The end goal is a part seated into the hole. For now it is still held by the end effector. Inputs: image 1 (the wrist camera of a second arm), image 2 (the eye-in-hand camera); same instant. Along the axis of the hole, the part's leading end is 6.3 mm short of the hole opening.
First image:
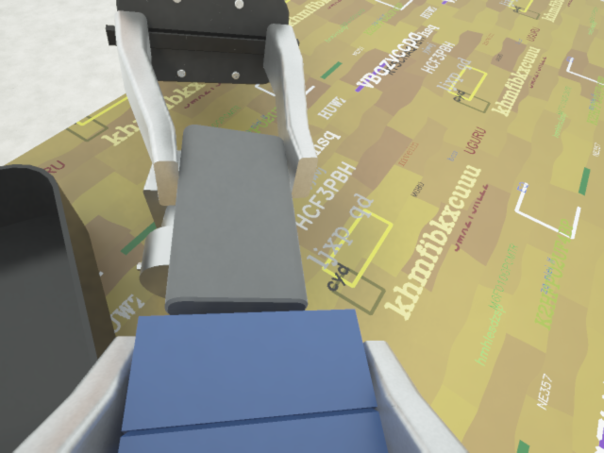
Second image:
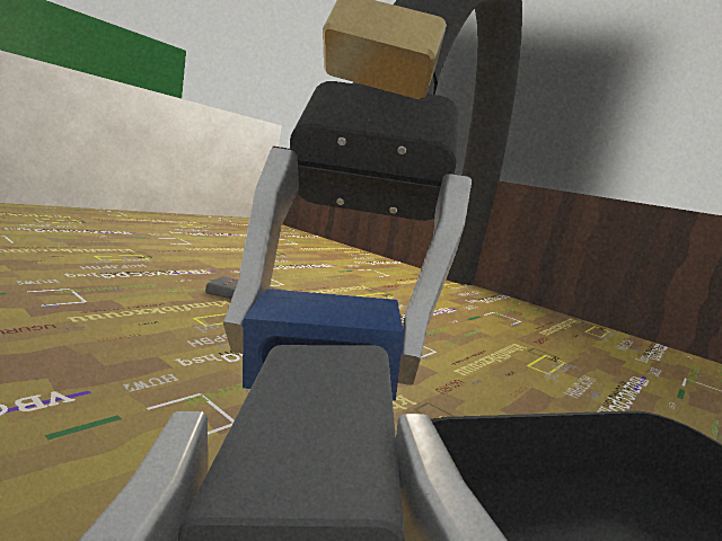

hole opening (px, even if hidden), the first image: (249, 333)
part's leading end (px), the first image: (239, 310)
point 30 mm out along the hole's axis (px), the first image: (246, 254)
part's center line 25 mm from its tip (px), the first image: (237, 245)
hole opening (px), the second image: (321, 360)
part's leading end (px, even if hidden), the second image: (328, 360)
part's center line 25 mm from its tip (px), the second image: (321, 395)
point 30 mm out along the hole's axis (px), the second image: (311, 401)
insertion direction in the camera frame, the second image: [0.02, -0.25, 0.97]
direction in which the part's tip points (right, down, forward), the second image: [0.02, -0.25, 0.97]
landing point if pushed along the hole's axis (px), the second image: (330, 353)
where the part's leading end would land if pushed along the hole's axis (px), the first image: (239, 329)

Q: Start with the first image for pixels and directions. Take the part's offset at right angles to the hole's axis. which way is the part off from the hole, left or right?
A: left

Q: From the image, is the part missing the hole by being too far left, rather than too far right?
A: Yes

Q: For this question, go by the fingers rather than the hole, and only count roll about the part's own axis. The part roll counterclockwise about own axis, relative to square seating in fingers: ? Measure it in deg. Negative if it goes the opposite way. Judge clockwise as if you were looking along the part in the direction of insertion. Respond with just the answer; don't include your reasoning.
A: 5

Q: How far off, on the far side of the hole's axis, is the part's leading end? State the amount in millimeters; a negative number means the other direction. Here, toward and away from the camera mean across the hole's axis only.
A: -3.6

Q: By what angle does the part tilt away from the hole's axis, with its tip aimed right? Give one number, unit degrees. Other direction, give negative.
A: 0

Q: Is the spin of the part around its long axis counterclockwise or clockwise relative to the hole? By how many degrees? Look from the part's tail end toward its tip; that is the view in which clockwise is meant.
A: 5° counterclockwise
